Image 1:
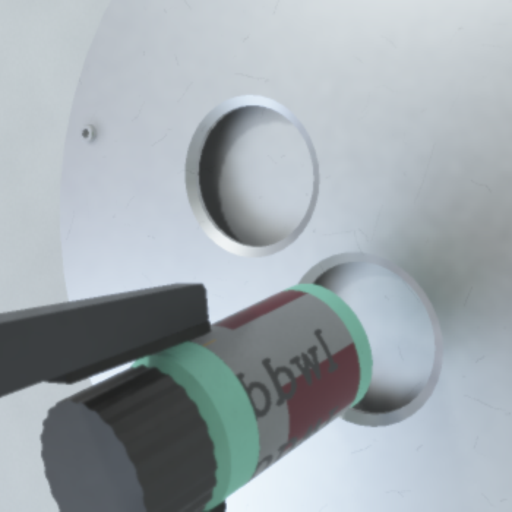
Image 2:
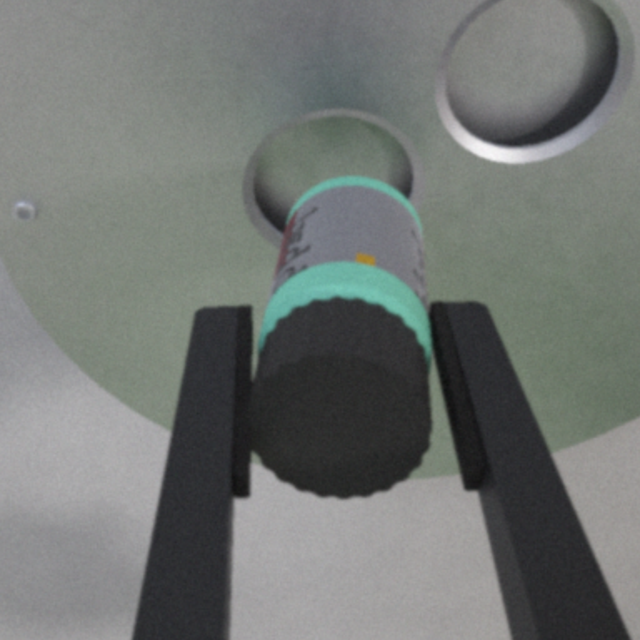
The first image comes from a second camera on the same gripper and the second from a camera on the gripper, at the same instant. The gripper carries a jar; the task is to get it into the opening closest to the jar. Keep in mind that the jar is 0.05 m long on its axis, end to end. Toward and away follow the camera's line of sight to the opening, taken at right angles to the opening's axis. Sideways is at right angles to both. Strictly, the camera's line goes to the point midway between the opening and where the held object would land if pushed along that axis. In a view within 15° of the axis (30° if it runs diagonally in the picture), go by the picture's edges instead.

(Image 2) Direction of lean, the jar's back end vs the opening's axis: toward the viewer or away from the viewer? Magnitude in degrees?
Toward, 10°
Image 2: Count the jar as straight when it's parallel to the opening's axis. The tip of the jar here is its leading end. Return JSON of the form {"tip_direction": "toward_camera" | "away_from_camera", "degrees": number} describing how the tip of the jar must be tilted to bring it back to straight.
{"tip_direction": "toward_camera", "degrees": 10}
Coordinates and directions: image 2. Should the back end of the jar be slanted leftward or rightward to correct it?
It should be slanted rightward.
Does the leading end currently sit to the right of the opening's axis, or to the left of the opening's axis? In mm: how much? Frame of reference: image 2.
Right, 2.4 mm
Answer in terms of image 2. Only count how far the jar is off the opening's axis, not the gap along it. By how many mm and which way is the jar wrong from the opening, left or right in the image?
2.4 mm right
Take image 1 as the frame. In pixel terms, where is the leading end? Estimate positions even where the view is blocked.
(324, 343)
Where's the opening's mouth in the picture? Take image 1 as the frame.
(359, 339)
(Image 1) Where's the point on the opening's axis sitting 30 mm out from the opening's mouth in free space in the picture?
(276, 383)
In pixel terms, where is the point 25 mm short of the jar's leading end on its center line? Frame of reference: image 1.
(226, 401)
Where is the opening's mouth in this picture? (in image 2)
(334, 191)
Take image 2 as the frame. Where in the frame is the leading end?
(353, 234)
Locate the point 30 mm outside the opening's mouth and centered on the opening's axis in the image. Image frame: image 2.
(347, 299)
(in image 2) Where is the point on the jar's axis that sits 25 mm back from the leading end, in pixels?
(347, 313)
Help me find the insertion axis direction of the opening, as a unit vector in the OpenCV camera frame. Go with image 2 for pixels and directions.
[-0.05, -0.61, 0.79]
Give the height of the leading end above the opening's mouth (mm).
13.4 mm
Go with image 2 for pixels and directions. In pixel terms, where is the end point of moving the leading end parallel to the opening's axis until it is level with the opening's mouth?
(347, 190)
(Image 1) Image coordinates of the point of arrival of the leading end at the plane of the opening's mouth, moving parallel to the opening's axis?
(358, 326)
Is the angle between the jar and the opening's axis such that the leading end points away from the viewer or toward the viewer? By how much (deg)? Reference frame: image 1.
Toward, 12°
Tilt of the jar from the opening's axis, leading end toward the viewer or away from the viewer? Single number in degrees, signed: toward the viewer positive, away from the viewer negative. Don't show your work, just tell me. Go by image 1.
12
